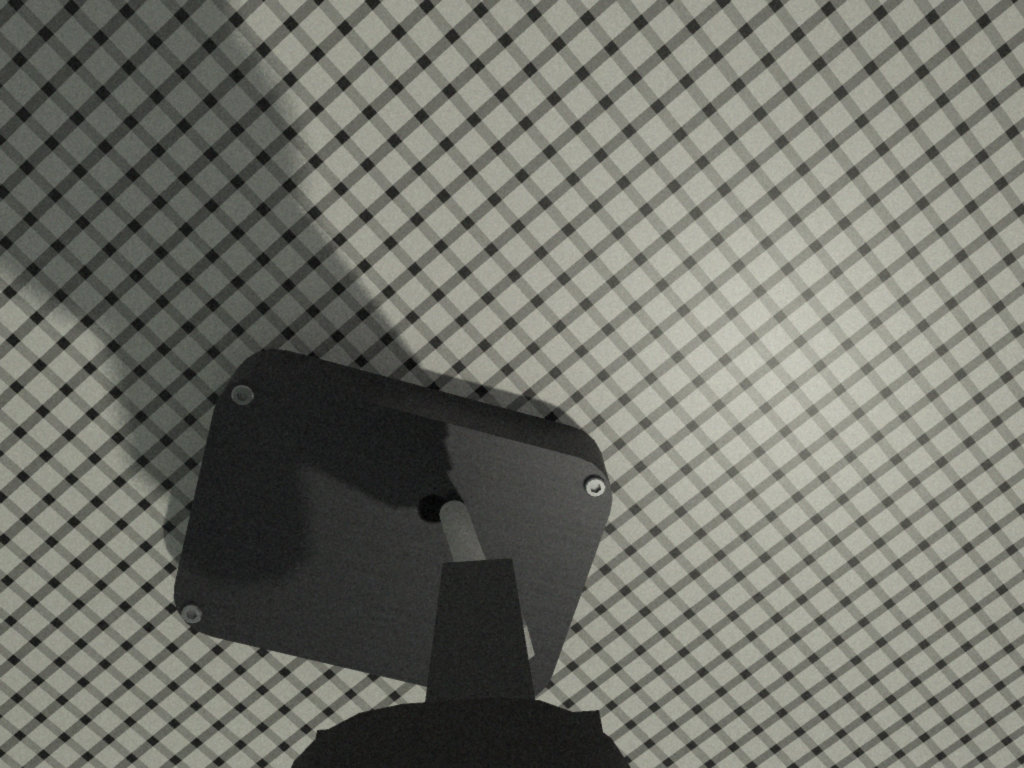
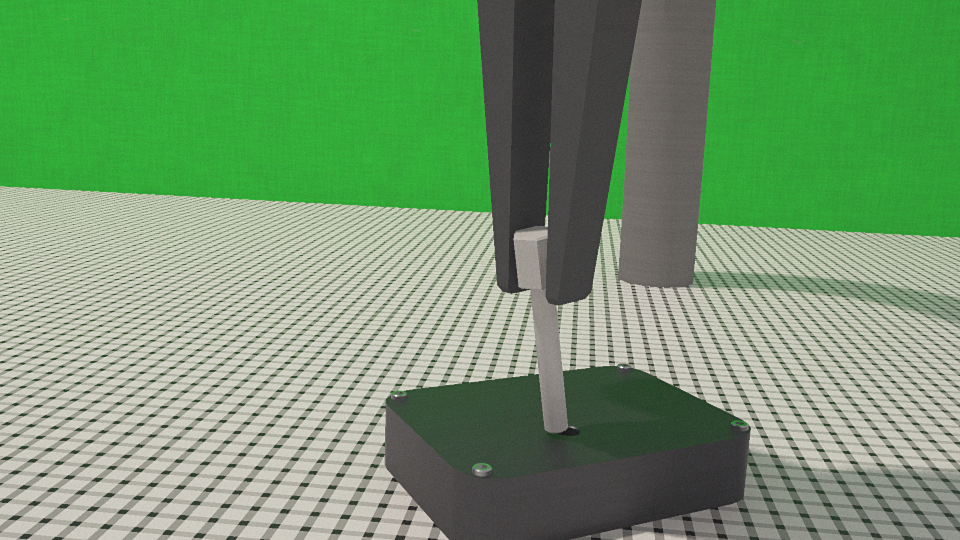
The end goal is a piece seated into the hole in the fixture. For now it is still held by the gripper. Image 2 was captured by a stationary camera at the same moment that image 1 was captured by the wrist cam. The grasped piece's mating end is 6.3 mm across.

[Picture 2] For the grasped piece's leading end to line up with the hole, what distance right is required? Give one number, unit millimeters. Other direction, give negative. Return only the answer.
3
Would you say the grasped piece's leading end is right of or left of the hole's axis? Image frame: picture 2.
Left
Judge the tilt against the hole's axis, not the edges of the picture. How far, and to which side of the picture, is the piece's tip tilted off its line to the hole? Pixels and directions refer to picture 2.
8.1° to the right
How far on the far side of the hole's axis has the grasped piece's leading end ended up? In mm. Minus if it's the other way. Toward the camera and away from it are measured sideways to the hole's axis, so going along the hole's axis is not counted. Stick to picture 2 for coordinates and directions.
-3
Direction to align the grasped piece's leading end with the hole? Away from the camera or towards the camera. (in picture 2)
Away
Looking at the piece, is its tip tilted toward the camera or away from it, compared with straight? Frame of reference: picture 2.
away
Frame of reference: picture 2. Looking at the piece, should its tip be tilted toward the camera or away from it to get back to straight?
toward
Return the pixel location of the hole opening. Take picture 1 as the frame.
(433, 509)
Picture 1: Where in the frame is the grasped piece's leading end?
(453, 512)
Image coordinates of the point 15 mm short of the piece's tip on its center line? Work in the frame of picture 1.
(464, 544)
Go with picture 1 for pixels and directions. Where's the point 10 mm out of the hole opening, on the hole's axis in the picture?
(431, 529)
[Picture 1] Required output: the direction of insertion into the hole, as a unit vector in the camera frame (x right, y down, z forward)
[-0.03, -0.33, 0.94]
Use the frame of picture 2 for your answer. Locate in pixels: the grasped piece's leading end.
(556, 428)
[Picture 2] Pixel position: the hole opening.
(567, 430)
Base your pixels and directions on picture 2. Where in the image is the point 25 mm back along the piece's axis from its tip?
(547, 342)
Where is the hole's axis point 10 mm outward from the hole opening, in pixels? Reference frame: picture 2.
(569, 396)
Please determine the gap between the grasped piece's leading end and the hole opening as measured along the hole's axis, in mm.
2
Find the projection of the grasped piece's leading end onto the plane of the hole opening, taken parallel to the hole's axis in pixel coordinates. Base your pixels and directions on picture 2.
(556, 434)
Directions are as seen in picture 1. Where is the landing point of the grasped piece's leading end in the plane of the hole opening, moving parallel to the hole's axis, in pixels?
(453, 509)
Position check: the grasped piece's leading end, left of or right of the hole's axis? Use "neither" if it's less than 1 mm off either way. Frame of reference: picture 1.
Right
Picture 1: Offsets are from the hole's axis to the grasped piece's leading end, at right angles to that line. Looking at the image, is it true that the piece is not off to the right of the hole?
No
